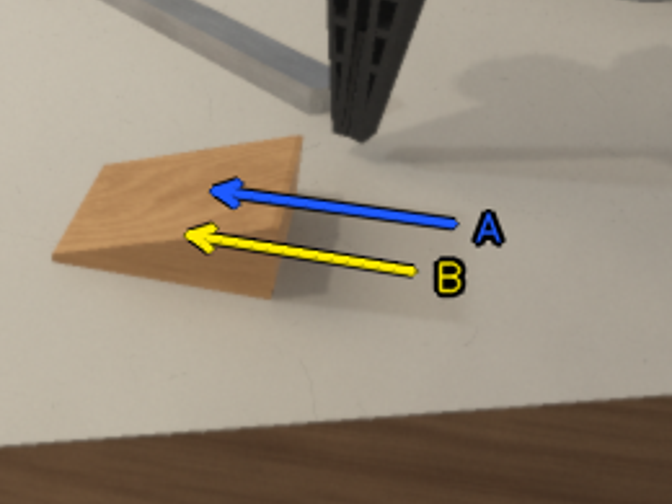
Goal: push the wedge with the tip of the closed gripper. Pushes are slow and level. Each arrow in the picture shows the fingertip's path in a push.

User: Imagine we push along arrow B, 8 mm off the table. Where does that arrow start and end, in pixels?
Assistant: From (412, 271) to (190, 234)

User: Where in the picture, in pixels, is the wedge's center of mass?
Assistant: (207, 212)

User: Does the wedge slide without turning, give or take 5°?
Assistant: No
